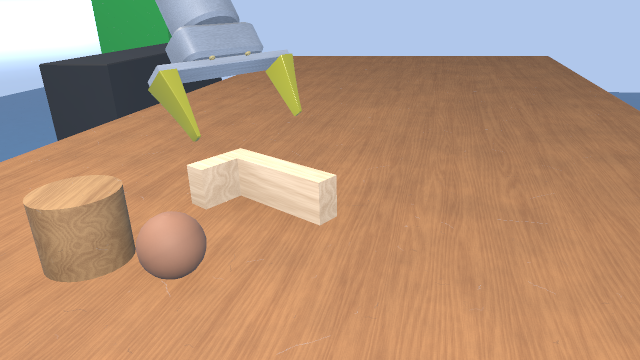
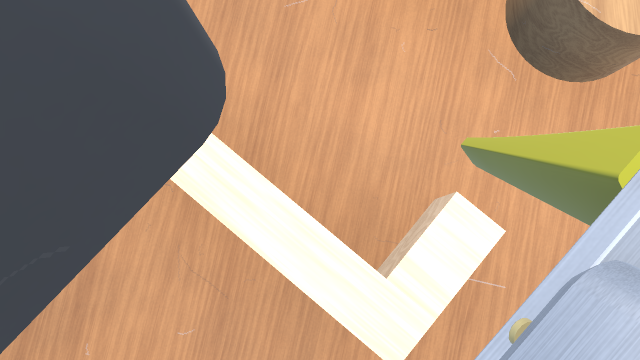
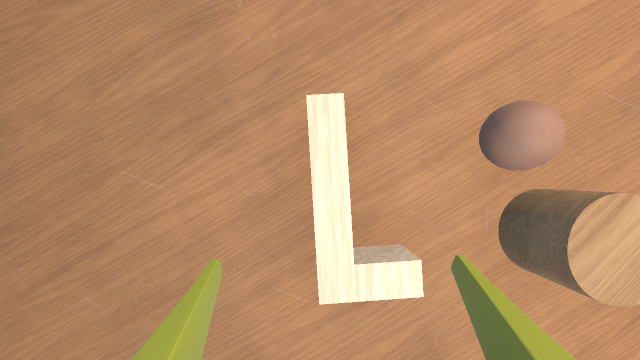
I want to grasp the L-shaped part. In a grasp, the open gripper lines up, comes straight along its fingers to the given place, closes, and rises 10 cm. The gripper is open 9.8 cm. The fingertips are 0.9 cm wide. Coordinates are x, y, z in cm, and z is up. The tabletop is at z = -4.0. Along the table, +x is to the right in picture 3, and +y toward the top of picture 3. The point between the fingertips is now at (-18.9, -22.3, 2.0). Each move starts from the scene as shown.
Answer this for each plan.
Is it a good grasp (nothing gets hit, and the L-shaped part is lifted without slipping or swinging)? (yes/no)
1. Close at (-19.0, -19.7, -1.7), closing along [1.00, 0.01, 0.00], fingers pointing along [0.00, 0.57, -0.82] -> yes
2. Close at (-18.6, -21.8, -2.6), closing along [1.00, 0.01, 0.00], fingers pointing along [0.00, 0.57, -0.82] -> yes
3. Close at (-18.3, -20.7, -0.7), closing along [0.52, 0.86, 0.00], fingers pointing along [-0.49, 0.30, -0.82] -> no
